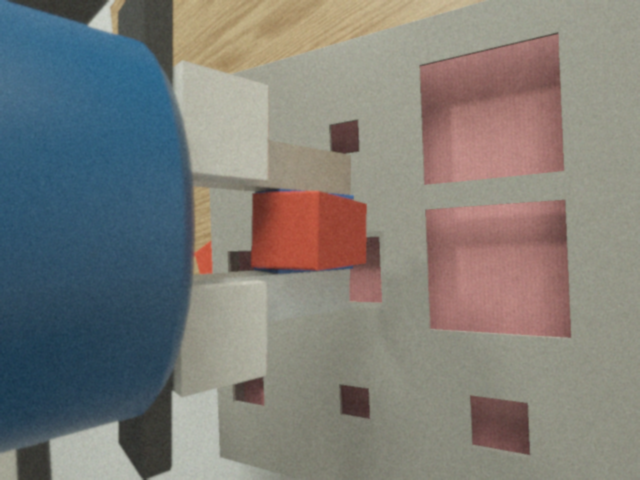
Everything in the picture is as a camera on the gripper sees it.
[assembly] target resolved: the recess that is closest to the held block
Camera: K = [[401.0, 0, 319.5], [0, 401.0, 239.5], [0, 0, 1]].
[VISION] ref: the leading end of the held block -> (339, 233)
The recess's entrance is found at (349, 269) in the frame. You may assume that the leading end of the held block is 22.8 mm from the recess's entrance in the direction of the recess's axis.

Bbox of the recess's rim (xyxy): [319, 236, 381, 303]
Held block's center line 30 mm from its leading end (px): (294, 230)
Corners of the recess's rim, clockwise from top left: (319, 238), (378, 236), (381, 303), (321, 301)
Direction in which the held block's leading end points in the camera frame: [0.42, 0.00, 0.91]
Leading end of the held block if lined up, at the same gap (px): (321, 275)
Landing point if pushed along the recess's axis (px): (365, 233)
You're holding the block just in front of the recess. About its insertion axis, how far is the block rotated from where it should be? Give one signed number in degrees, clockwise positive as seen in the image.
+3°
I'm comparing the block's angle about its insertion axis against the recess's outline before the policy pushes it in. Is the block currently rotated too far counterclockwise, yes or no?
No.
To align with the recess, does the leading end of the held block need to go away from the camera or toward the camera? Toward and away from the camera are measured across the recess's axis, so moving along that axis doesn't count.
Away
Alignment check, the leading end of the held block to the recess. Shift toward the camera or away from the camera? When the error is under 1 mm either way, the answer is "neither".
Away
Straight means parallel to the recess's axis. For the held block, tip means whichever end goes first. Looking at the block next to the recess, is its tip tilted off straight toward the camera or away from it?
Its tip is tilted off away from the camera.
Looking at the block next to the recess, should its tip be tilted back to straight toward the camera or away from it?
Its tip should be tilted back toward the camera.
